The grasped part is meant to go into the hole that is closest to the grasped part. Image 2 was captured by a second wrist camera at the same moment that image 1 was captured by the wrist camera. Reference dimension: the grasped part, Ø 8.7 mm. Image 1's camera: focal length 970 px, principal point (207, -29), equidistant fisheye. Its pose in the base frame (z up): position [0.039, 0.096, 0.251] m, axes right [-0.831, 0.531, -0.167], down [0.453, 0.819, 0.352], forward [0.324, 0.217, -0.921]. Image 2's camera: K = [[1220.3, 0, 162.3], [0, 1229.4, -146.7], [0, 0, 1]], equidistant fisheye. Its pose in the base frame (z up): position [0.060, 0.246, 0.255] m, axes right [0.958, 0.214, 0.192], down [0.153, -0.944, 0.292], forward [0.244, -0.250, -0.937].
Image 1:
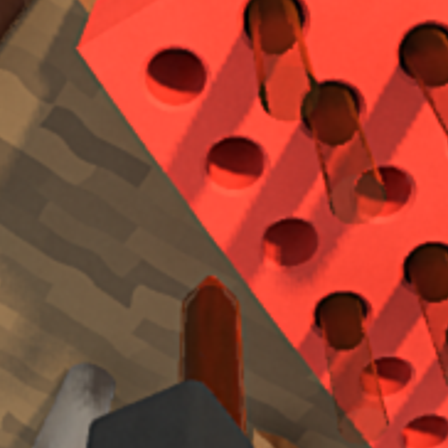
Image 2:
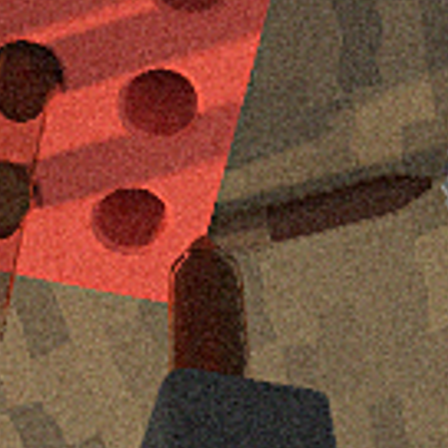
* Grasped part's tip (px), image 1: (210, 281)
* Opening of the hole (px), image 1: (235, 165)
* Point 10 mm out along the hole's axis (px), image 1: (236, 190)
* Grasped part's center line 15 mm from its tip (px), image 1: (210, 338)
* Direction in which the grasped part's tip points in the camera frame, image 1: [0.00, -0.26, 0.97]
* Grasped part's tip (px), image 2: (203, 242)
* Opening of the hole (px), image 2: (160, 105)
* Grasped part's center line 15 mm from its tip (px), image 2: (207, 315)
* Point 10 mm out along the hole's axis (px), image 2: (160, 137)
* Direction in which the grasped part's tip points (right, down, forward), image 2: [0.00, -0.26, 0.97]
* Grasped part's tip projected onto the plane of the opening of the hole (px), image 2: (196, 113)
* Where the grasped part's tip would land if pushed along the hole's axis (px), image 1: (210, 179)

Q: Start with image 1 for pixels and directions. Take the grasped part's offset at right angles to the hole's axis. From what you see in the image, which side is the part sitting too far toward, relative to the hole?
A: The left

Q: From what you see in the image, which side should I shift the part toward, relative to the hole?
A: The right

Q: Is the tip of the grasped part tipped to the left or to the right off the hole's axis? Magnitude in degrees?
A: 0°

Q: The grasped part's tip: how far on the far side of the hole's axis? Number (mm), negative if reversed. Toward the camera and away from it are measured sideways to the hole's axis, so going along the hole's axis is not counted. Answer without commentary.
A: 2.6

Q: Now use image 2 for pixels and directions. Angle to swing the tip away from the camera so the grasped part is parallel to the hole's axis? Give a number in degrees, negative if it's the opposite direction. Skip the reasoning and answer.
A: 0

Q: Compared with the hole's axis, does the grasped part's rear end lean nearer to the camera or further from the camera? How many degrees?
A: 0°
